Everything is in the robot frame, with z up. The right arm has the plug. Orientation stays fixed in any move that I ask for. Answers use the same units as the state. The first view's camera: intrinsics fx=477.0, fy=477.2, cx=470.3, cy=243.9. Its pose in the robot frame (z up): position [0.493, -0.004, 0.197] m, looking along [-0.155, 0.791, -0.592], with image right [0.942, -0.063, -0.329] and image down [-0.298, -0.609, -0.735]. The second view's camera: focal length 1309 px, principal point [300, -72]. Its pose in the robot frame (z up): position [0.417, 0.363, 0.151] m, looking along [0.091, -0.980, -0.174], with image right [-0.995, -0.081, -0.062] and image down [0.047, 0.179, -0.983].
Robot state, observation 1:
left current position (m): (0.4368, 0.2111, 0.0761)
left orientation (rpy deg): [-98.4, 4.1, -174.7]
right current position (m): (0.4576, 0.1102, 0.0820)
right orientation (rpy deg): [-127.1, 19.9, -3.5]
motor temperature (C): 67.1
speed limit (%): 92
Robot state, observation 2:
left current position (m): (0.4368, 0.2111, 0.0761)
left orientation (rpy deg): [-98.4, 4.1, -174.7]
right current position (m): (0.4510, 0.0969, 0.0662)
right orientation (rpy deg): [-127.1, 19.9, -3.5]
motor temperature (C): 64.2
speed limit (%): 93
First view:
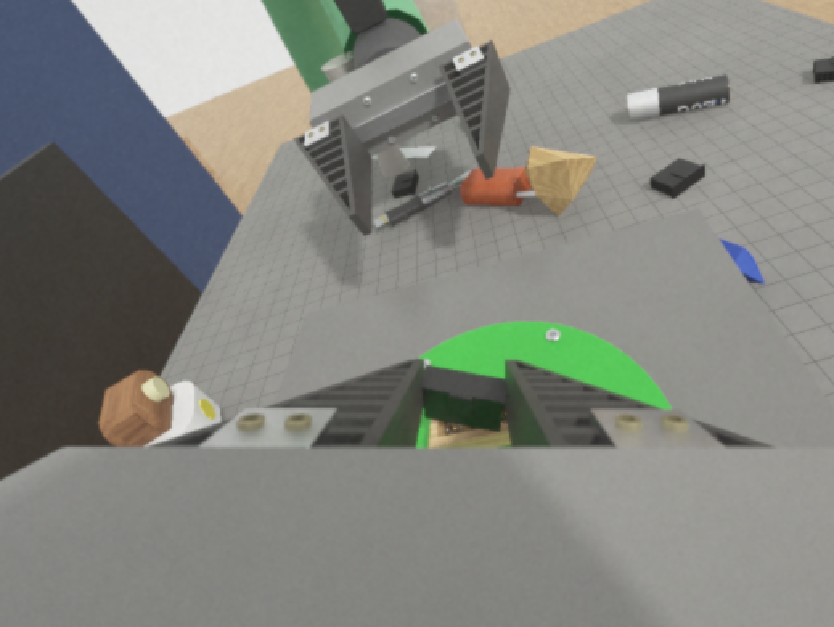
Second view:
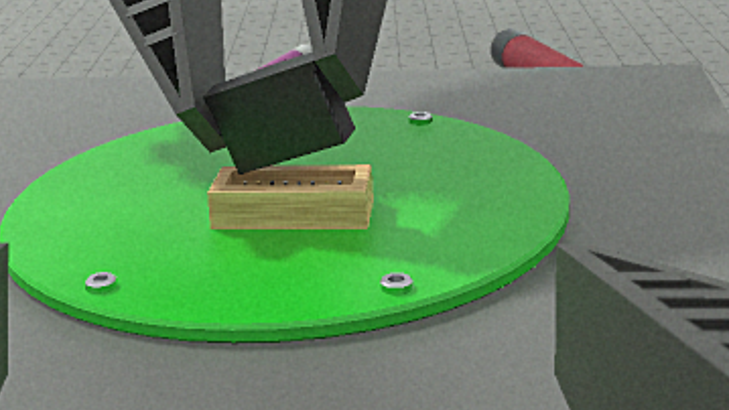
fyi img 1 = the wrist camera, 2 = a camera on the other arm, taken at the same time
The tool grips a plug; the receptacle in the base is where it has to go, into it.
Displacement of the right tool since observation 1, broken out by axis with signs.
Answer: (-0.0066, -0.0133, -0.0158)
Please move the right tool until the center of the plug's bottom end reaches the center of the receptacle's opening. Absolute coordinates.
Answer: (0.4526, 0.0981, 0.0609)
